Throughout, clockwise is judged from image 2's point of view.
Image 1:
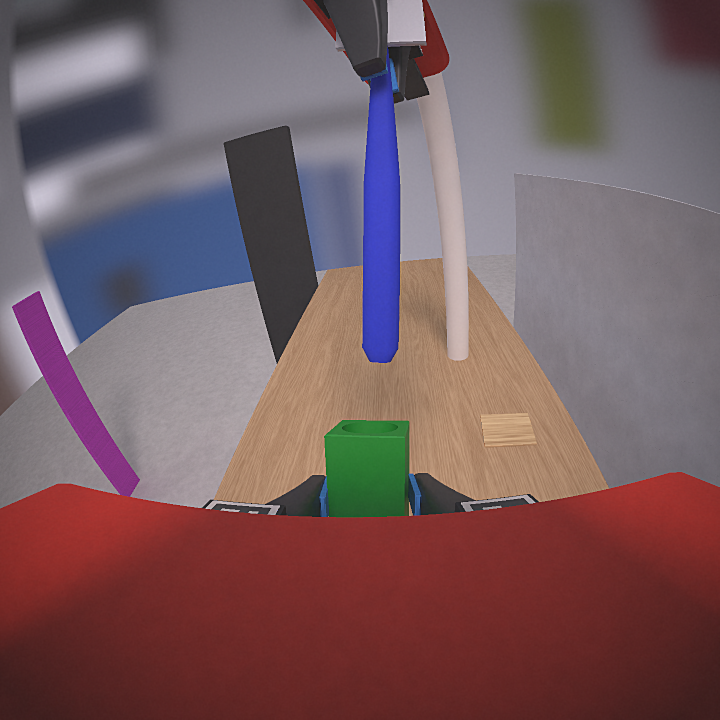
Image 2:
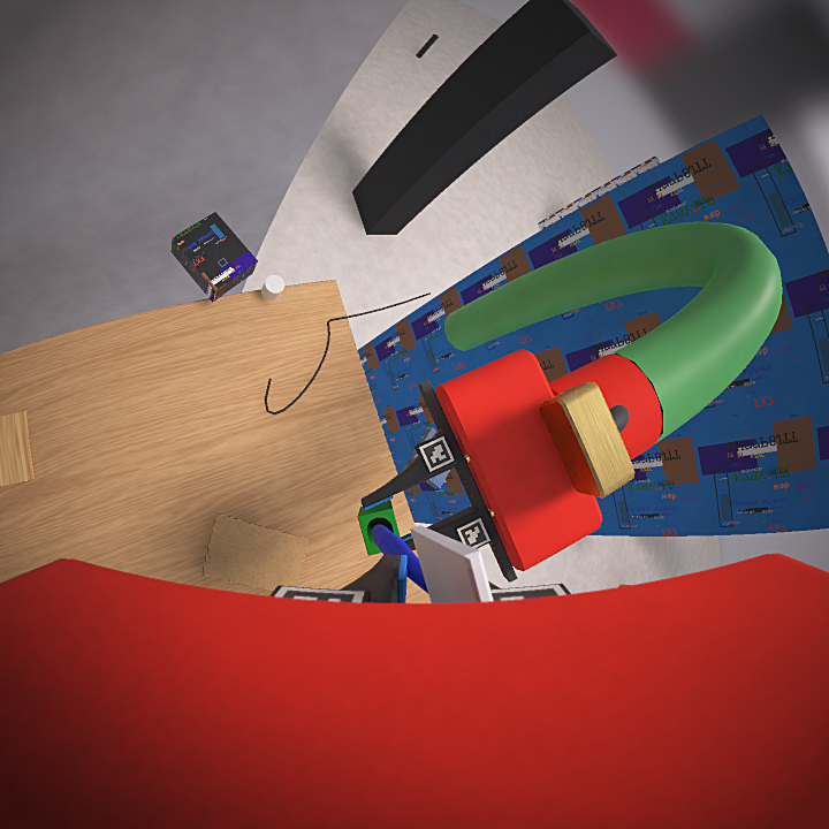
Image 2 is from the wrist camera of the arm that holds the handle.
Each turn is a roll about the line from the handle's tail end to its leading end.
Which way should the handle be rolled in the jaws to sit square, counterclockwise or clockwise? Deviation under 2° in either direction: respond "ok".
clockwise
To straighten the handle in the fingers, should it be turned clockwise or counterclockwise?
clockwise
